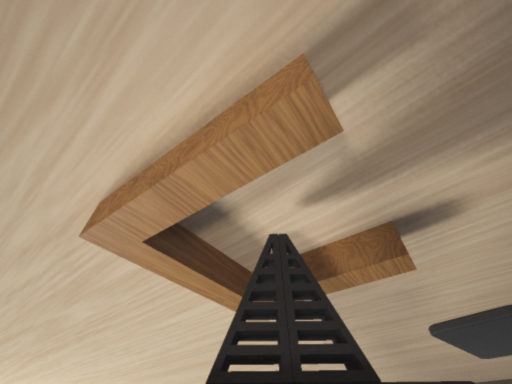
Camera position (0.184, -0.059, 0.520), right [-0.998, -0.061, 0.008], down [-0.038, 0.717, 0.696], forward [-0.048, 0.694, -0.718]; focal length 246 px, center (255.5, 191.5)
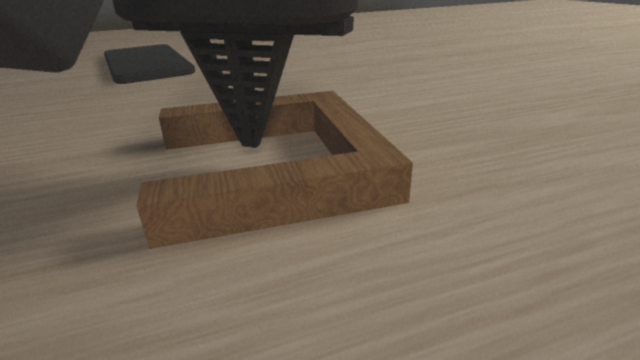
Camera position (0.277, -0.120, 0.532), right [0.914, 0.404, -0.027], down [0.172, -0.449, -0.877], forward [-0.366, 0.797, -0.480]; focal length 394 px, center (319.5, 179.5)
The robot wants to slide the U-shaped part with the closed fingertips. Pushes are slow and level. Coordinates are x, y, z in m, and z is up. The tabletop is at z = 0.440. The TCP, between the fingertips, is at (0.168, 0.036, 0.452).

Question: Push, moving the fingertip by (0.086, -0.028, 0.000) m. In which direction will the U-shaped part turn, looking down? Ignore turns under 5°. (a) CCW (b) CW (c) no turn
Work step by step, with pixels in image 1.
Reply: The push goes from (277, 236) to (58, 184).
In image 1, it goes mostly left.
The center of mass is at (243, 245).
The push's line passes above the center of mass.
Pushing left, above the center of mass, turns it counterclockwise.
Answer: a

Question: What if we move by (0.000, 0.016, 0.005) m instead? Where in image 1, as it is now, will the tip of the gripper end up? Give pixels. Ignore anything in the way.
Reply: (274, 263)

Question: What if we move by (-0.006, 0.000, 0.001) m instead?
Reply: (289, 238)

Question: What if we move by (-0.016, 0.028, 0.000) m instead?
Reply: (300, 268)
